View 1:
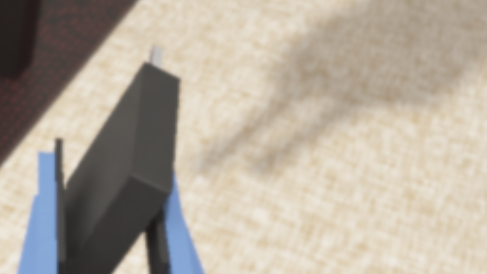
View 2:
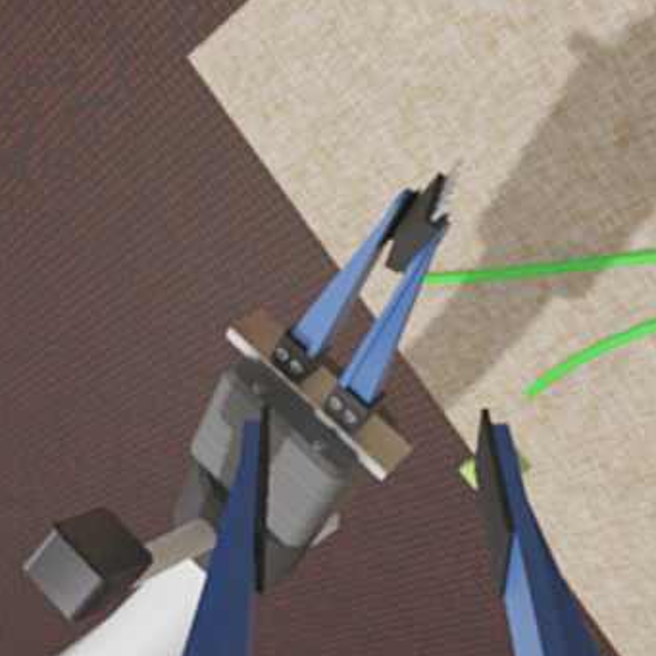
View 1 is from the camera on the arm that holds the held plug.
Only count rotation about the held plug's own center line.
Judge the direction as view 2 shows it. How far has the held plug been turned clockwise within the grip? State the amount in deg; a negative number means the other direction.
-24
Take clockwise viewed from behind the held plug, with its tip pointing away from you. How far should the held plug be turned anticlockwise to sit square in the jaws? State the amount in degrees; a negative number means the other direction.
24
